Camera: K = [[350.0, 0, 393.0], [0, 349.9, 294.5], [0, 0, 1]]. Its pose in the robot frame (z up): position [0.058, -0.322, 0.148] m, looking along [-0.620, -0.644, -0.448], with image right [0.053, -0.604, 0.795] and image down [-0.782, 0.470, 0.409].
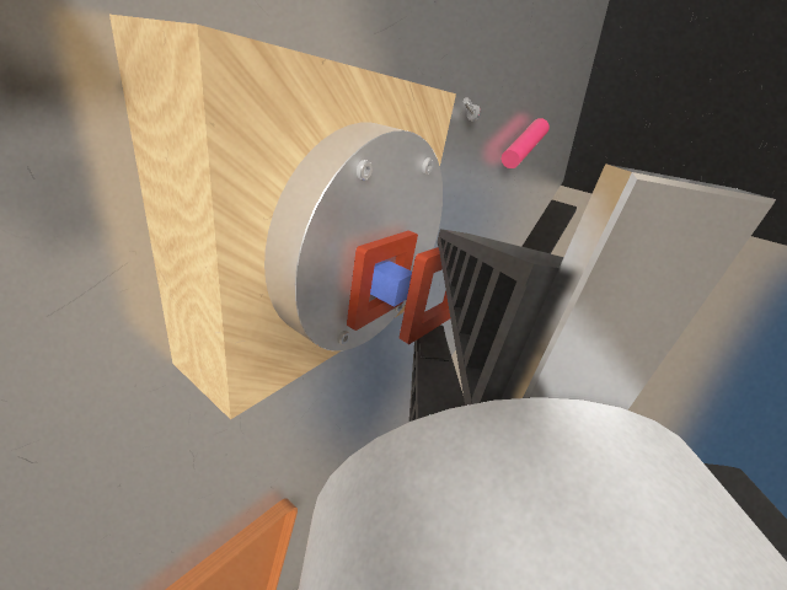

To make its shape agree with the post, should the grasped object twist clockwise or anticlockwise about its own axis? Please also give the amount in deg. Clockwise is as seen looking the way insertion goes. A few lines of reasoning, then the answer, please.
Across its leading end, its midline runs from (424, 324) to (444, 244)
Matched to the post, that would run from (424, 324) to (444, 244)
So it's rolled about 0°
=> 0°

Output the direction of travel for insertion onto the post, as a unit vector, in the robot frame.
[0.00, 0.00, -1.00]

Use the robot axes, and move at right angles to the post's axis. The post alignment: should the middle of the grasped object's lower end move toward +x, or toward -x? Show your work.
Move toward the bottom of the picture ≈ 6.7 mm, along [-0.76, 0.65, 0.00]
Move away from the viewer ≈ -0.9 mm, along [-0.65, -0.76, 0.00]
x: 6.7 × -0.76 + -0.9 × -0.65 = -4.5 mm
=> -x

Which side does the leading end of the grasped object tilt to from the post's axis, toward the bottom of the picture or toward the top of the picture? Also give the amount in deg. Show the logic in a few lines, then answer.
Leading end at (433, 286)
10 mm back along its center line: (453, 296)
If it were straight, that would be at (453, 296)
The difference has a component of 0.5 px toward the bottom of the picture
At about 2.37 px/mm, that's 0.5 / 2.37 = 0.2 mm
Its rear end leans asin(0.2 / 10) = 1° that way, so its leading end points toward the top of the picture
=> 1° up

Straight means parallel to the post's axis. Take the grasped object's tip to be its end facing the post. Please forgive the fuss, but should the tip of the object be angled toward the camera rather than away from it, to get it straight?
Yes

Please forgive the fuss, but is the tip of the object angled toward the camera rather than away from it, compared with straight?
No

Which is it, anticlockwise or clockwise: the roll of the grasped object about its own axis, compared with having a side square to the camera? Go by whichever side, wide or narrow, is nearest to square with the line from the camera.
Anticlockwise

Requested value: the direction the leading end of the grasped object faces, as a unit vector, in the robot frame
[-0.03, -0.07, -1.00]
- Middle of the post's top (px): (404, 289)
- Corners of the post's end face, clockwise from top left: (399, 281), (415, 272), (410, 297), (394, 306)
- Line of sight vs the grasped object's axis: 65°
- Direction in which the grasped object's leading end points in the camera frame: [-0.75, -0.42, 0.51]
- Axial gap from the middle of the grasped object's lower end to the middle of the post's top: 11.6 mm
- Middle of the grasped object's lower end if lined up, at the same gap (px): (426, 300)
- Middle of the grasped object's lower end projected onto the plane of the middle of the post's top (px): (412, 276)
